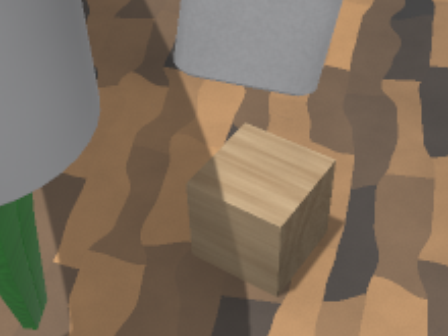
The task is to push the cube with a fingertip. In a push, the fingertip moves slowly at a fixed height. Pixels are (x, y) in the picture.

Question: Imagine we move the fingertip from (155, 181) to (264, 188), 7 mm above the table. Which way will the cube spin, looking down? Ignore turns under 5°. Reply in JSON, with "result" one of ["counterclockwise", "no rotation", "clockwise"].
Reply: {"result": "clockwise"}
